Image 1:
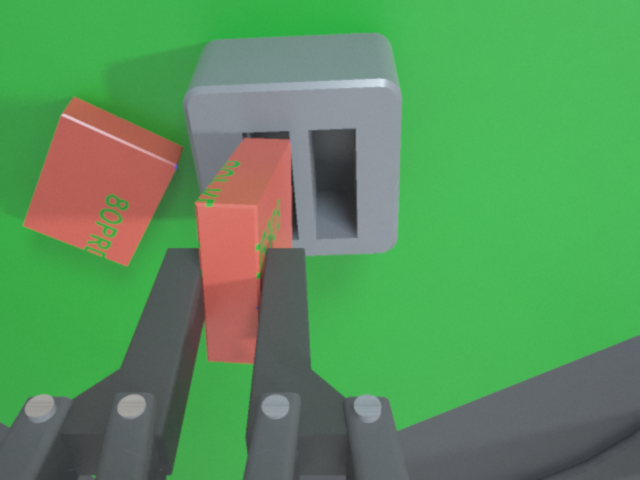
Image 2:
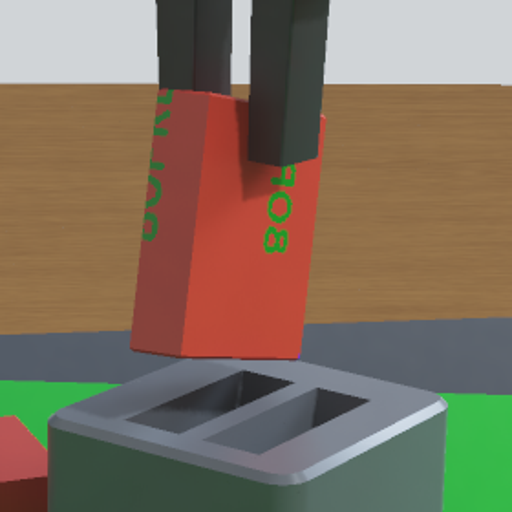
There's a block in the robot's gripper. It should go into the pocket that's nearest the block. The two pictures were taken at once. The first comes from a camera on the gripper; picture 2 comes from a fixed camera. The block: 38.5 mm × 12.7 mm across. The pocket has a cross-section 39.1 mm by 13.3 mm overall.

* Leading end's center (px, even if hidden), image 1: (269, 203)
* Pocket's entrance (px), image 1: (272, 189)
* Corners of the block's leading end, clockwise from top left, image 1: (247, 139), (288, 141), (290, 263), (252, 261)
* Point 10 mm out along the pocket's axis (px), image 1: (269, 209)
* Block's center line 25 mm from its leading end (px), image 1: (253, 239)
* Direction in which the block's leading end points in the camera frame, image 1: [0.08, -0.40, 0.91]
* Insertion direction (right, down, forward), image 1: [0.00, -0.62, 0.78]
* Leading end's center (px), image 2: (217, 356)
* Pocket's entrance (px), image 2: (212, 400)
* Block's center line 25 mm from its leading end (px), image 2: (230, 232)
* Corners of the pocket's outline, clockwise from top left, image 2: (123, 420), (243, 370), (295, 382), (179, 434)
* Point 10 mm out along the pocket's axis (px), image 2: (213, 353)
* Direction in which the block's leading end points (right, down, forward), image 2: [-0.11, 0.99, 0.01]
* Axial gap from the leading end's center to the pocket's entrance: 9.1 mm
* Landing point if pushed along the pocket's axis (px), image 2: (216, 399)
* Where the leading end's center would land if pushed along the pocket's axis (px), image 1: (271, 186)

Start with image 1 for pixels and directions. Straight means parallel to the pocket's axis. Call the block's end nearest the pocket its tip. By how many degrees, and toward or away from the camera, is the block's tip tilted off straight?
14 degrees, away from the camera.

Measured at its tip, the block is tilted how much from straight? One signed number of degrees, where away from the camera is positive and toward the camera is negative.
+14°

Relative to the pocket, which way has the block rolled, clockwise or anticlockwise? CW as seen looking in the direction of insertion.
Clockwise

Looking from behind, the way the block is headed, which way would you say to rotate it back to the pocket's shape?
Counterclockwise.

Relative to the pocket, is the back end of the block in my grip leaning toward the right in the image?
No

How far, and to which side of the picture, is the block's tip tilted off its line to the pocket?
7° to the right

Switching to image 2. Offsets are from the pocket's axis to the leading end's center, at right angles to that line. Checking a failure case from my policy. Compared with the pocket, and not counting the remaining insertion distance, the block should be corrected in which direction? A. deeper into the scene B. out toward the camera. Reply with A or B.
B

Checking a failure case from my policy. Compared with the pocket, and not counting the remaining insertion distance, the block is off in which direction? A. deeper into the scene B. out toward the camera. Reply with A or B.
A
